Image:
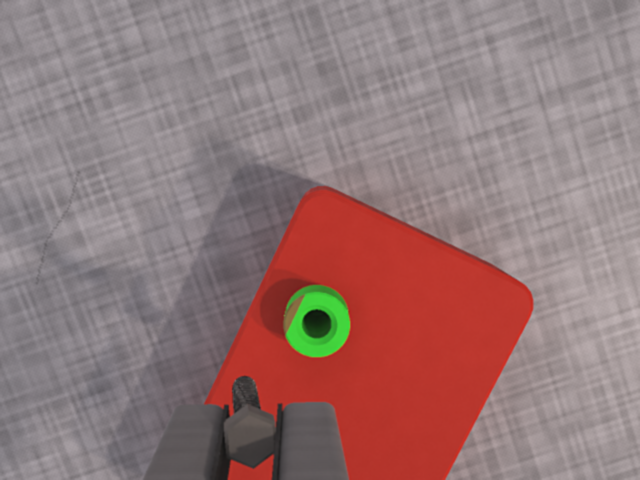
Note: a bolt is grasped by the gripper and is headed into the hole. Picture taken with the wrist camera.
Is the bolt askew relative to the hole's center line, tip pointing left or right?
Left
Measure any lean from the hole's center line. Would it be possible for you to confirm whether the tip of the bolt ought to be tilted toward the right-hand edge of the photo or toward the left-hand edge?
It ought to be tilted toward the right-hand edge.
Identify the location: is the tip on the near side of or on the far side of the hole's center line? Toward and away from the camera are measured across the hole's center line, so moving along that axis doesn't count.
Far side
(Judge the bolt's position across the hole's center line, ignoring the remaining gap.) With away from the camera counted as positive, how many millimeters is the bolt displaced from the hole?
15.0 mm
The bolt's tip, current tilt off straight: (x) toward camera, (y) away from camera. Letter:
y
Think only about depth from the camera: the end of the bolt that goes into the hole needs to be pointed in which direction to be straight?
Toward the camera
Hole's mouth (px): (316, 325)
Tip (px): (244, 387)
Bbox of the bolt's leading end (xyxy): [232, 375, 255, 399]
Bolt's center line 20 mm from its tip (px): (247, 413)
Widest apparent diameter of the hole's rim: 30 px
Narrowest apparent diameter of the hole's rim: 29 px
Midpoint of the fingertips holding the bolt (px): (255, 424)
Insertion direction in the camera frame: [-0.01, -0.12, 0.99]
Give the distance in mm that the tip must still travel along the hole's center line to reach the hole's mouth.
Can't tell exactly when looking along the axis: about 1 to 15 mm. A look from the side would help.
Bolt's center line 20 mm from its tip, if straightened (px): (230, 426)
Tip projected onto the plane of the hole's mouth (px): (245, 382)
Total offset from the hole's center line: 19.2 mm
